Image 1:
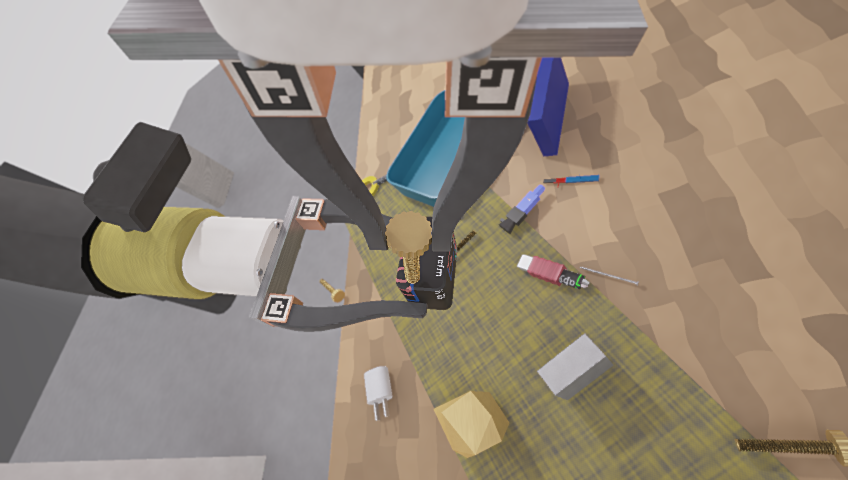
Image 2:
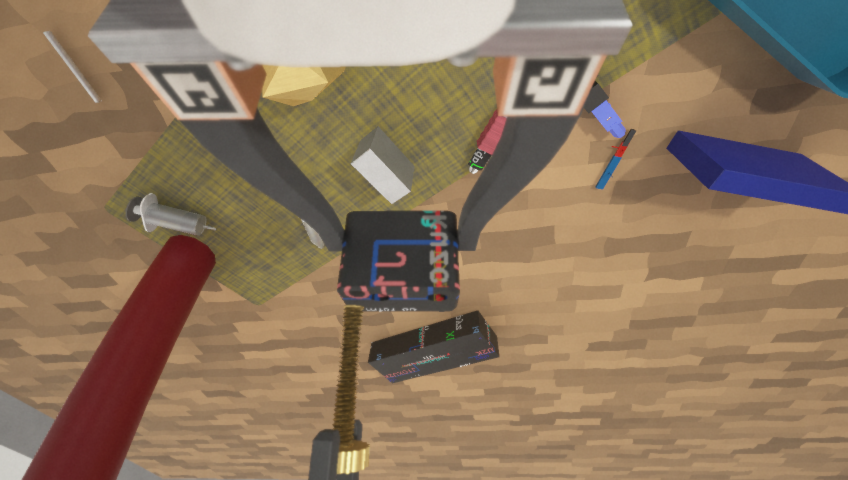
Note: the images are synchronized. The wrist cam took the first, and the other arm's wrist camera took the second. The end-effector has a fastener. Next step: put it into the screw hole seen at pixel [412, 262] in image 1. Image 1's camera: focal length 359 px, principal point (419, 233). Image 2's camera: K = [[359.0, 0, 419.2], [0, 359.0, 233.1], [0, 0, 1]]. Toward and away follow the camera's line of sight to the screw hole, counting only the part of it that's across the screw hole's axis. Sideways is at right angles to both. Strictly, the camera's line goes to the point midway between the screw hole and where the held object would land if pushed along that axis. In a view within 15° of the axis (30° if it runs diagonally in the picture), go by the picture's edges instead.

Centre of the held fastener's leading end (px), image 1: (412, 276)
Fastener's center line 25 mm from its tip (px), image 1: (411, 258)
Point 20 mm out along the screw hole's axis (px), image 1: (404, 245)
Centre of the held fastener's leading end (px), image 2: (353, 306)
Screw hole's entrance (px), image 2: (379, 297)
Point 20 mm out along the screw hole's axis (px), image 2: (375, 351)
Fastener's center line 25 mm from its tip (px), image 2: (347, 375)
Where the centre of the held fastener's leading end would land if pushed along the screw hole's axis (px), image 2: (354, 299)
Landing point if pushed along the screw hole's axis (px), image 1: (413, 278)

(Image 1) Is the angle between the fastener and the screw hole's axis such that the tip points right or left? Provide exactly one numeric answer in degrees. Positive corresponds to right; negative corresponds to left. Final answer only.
-8

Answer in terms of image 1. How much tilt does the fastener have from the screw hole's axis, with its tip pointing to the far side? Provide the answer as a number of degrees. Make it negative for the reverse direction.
7

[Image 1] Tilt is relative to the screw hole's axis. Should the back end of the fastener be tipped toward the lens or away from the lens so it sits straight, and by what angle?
Away from the lens, 7°

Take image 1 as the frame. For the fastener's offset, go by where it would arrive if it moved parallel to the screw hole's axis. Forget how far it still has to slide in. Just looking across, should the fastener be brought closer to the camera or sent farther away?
farther away
